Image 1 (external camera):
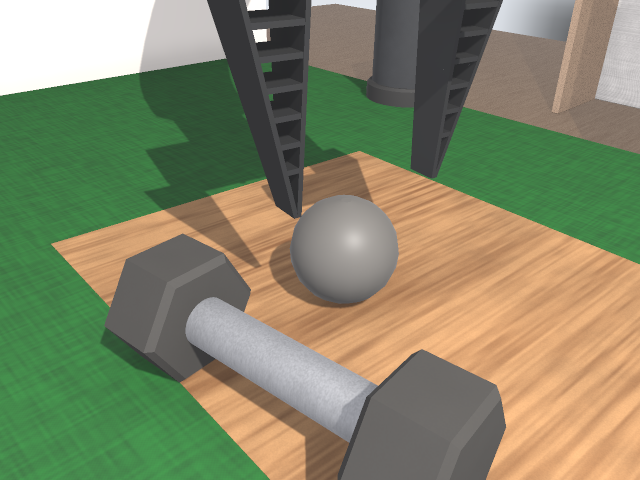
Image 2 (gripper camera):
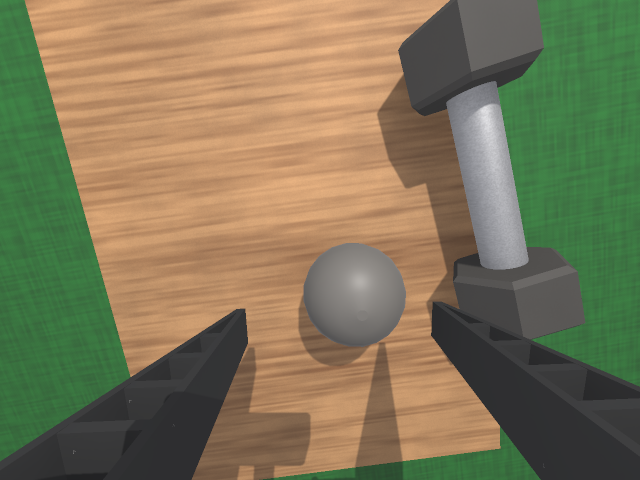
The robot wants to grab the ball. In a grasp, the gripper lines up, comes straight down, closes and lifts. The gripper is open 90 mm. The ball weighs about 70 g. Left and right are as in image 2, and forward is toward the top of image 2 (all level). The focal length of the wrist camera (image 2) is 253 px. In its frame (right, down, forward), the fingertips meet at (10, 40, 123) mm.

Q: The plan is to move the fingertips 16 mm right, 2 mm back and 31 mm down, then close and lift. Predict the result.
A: It's held firmly, and lifts cleanly.

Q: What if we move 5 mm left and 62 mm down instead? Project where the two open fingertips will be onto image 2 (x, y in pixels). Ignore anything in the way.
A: (262, 283) and (386, 278)

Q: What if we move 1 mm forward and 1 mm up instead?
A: (246, 323) and (432, 316)
